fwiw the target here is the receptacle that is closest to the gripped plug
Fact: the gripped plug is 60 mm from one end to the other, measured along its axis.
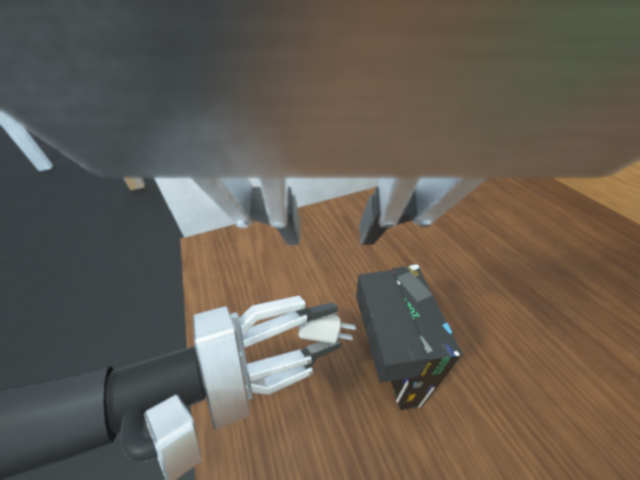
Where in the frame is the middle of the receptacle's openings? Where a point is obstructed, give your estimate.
(369, 327)

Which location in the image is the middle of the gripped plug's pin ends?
(353, 332)

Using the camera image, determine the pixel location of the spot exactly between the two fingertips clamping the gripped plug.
(336, 324)

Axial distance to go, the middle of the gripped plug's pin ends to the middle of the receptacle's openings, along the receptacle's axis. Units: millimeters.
19 mm

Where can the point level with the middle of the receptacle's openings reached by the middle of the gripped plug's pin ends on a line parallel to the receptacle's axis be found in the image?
(370, 330)

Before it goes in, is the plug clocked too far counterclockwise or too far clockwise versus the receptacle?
counterclockwise

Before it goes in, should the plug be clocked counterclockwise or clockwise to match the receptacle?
clockwise

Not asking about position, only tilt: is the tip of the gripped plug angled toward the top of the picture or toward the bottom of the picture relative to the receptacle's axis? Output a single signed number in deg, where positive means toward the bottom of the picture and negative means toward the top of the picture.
+16

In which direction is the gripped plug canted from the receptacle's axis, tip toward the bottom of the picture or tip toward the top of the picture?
Down

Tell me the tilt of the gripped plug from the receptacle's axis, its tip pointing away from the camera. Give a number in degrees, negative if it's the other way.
+11

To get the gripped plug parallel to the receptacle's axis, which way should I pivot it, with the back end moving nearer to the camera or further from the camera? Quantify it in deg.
Further, 11°

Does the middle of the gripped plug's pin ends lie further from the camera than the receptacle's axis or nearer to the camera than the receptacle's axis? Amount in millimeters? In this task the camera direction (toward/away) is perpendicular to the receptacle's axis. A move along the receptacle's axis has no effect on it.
Can't tell exactly from this view: probably between 15 mm nearer and 8 mm further. I'd look again from closer, or from another side.
